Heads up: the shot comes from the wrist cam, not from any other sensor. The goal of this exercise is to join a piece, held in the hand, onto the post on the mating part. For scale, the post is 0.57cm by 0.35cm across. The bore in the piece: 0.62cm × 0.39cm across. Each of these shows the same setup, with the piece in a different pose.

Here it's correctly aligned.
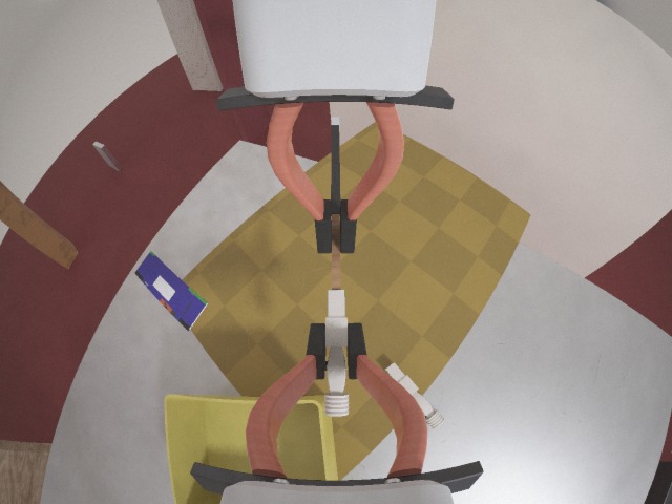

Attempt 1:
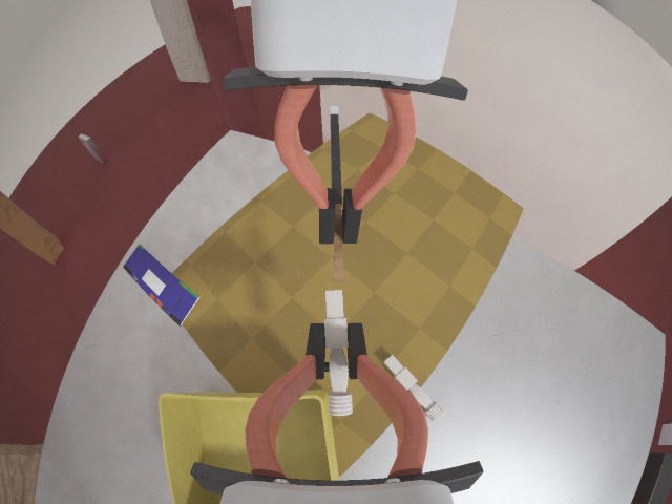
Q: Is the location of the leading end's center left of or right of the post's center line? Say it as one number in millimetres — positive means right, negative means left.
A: -3.5

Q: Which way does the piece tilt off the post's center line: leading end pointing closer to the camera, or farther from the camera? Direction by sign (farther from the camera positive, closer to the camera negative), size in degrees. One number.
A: -3

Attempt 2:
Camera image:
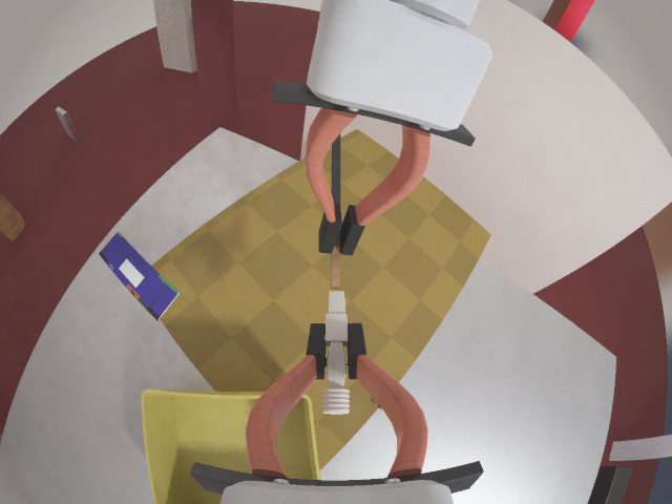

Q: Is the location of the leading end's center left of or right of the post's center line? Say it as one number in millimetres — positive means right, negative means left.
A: 1.0

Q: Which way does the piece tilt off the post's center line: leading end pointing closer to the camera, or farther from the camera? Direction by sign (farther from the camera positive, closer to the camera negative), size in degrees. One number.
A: 19

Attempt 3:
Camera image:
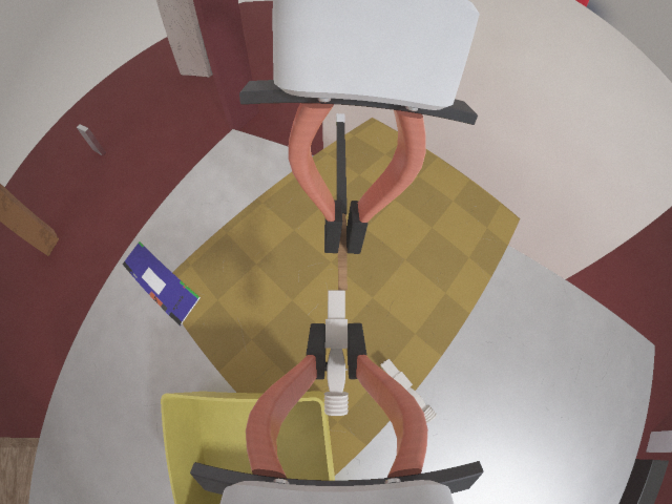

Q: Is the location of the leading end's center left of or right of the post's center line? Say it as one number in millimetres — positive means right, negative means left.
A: -3.9

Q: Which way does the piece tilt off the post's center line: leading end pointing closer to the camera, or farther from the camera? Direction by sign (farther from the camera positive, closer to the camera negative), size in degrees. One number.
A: -3

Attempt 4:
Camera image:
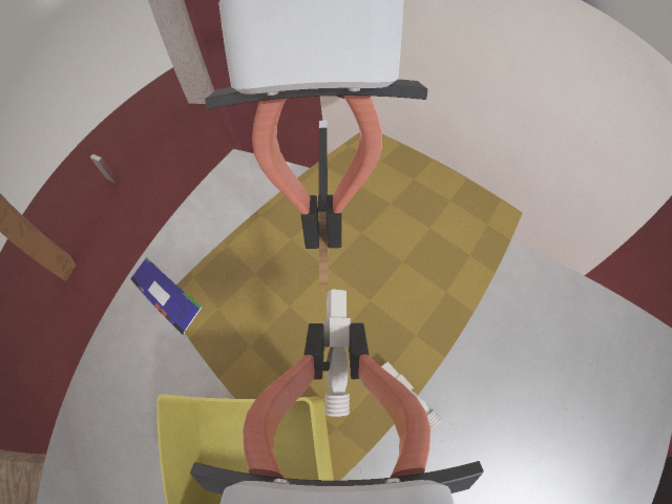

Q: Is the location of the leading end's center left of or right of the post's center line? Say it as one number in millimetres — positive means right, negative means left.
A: 7.9

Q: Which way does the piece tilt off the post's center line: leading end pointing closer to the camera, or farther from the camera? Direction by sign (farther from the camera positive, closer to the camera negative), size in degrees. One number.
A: -3

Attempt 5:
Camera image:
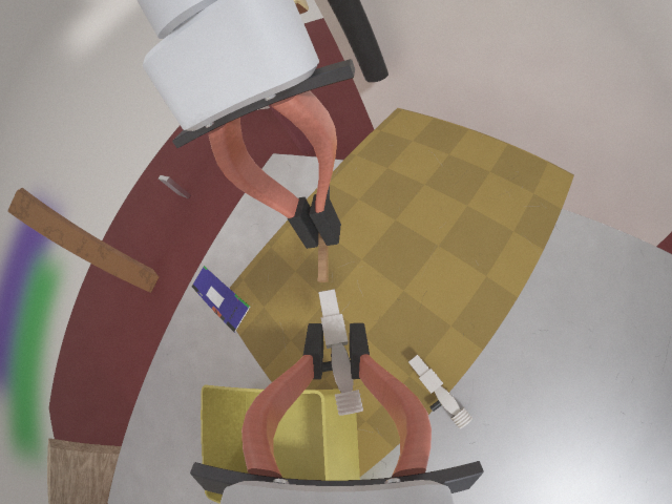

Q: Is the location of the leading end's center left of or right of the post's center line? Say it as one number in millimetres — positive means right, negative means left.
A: 2.7

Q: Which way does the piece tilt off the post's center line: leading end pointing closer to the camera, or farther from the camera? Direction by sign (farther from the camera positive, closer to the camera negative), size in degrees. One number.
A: 11
